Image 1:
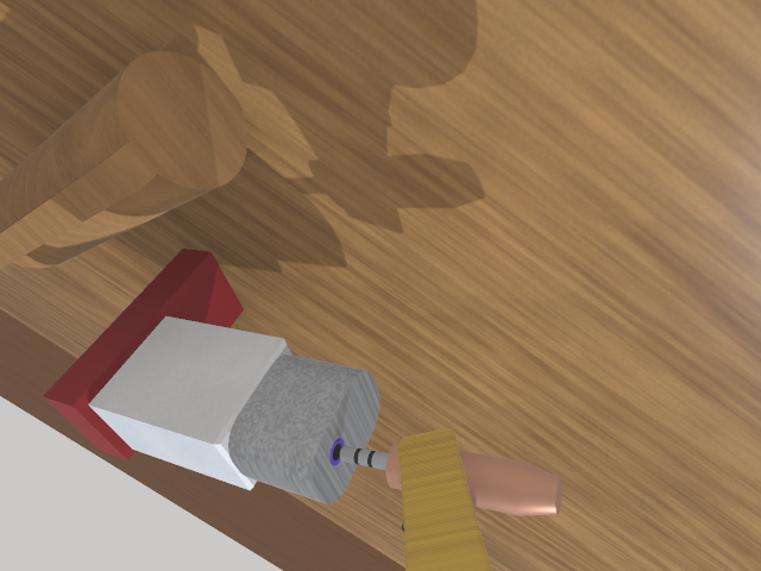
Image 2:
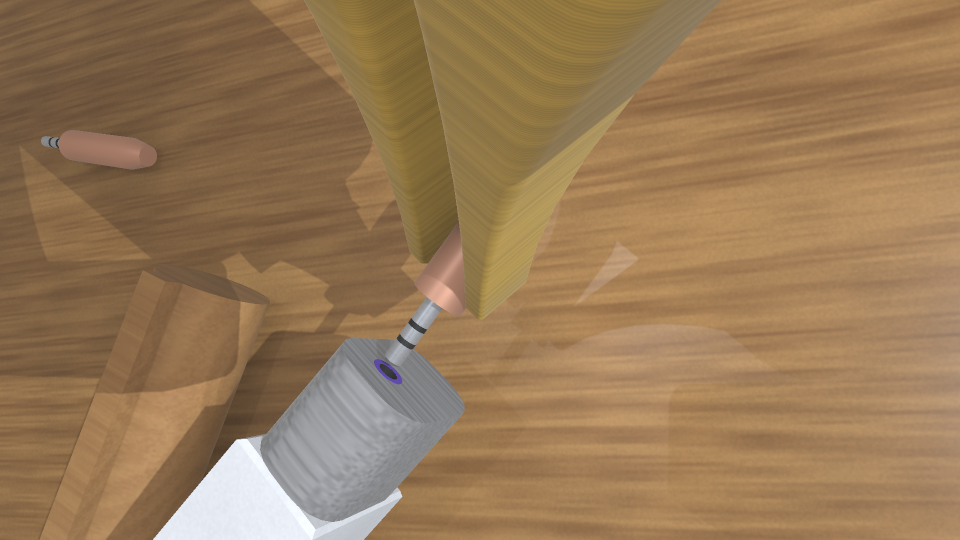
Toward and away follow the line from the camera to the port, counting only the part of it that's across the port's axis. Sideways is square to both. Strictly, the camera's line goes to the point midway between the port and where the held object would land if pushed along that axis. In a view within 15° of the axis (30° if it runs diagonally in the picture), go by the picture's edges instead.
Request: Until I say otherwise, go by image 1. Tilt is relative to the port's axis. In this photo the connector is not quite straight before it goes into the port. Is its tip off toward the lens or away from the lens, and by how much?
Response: Away from the lens, 4°
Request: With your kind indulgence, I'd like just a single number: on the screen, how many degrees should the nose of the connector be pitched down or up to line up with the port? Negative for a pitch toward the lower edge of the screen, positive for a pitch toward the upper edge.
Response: +4°
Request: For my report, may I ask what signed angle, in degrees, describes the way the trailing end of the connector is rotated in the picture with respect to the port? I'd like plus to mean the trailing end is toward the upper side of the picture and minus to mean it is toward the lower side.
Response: +4°
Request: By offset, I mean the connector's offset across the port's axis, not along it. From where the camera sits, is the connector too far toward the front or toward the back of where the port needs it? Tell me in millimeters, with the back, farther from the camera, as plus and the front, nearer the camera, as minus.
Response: -0.7 mm
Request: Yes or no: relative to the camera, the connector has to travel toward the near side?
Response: No
